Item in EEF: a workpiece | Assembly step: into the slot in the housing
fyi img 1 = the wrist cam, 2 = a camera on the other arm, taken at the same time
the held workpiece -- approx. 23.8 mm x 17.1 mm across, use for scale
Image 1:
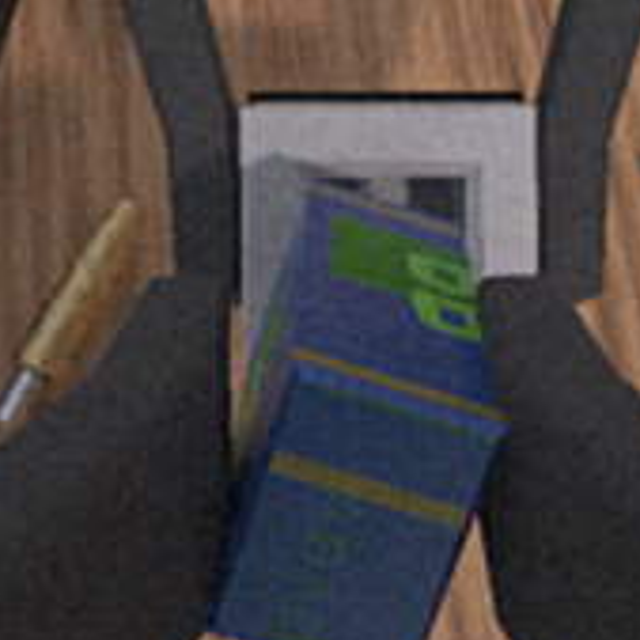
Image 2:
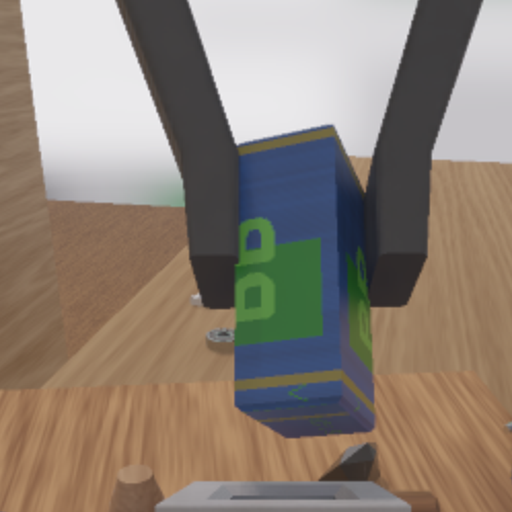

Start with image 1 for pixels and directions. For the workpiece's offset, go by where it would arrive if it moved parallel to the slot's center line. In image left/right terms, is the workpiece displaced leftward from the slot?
Yes

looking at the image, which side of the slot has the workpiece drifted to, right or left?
left

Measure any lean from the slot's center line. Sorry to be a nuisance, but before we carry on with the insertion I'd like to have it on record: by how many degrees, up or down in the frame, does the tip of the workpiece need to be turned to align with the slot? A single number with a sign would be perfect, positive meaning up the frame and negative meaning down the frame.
-13°

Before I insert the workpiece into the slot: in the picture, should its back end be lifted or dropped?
Lifted

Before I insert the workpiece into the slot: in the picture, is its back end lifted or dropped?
Dropped

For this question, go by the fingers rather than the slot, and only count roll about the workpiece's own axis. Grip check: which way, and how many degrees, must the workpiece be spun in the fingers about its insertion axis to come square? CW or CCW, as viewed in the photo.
CCW 19°

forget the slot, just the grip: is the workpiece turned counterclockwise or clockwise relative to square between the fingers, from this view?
clockwise

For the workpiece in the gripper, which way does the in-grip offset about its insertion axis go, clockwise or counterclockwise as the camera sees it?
clockwise

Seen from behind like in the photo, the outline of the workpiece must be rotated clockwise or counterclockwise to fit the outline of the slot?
counterclockwise

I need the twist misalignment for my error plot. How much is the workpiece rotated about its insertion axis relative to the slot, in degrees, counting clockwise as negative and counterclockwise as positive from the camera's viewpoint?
-19°
